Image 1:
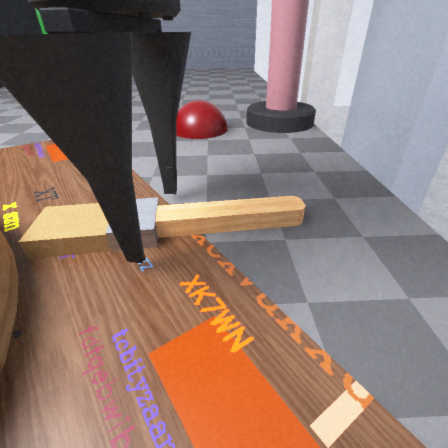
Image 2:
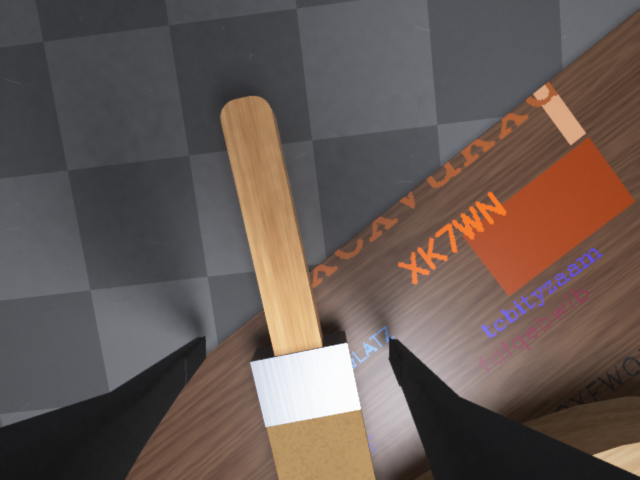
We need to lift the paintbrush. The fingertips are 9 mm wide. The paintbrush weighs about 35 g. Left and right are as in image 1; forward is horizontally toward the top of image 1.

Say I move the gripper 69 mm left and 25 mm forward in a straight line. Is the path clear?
No
